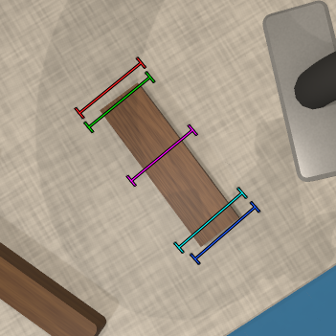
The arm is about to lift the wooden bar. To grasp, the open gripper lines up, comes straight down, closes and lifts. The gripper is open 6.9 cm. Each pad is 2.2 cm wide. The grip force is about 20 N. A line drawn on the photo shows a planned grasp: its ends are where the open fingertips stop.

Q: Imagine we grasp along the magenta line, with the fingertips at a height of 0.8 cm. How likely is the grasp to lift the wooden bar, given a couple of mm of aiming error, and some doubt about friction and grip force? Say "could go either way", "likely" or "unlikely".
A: likely
